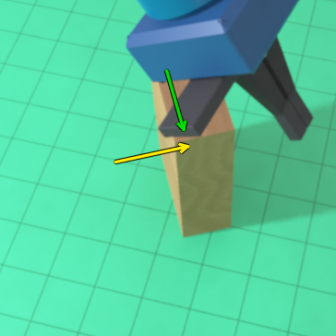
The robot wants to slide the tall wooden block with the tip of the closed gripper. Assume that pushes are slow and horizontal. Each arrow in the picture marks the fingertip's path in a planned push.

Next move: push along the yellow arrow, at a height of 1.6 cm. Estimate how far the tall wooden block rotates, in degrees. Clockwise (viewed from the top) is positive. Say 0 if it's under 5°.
29
